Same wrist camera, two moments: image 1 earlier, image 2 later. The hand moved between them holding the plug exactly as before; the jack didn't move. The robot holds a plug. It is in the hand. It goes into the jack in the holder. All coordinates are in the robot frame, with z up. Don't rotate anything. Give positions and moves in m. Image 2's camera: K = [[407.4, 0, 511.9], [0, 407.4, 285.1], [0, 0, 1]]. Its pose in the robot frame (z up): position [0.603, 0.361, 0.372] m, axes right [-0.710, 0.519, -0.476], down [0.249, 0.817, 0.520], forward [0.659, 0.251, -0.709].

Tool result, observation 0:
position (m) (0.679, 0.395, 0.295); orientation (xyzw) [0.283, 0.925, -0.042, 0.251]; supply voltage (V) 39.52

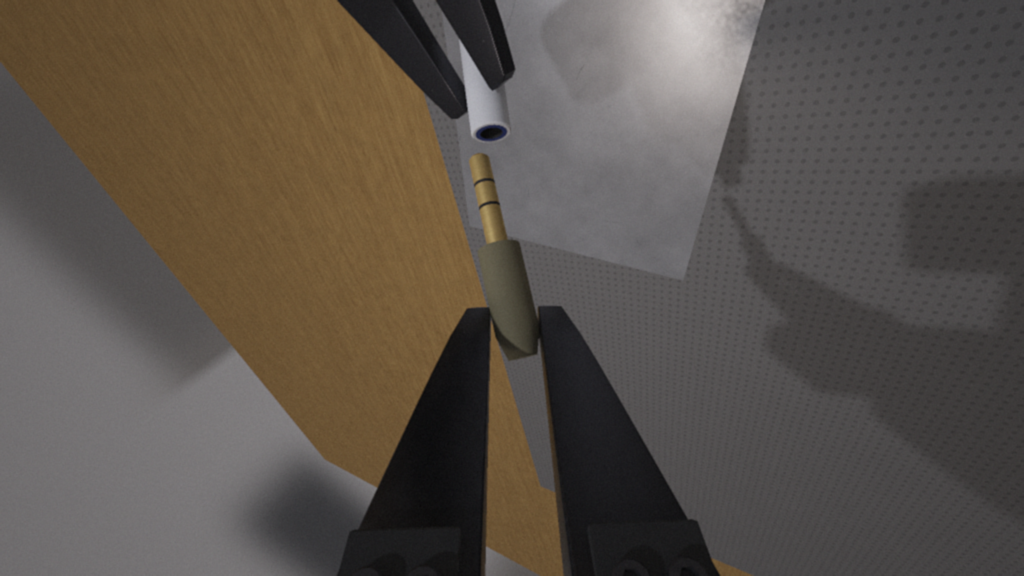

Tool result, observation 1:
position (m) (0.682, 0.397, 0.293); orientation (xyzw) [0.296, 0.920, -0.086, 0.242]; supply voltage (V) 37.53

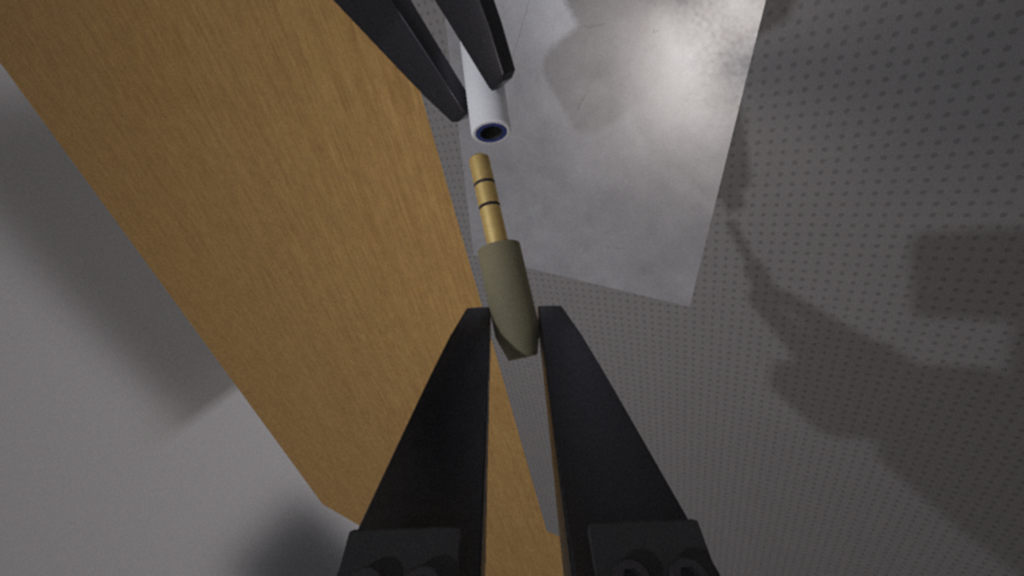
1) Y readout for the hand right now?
0.397 m

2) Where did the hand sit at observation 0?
(0.679, 0.395, 0.295)

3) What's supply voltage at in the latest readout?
37.53 V
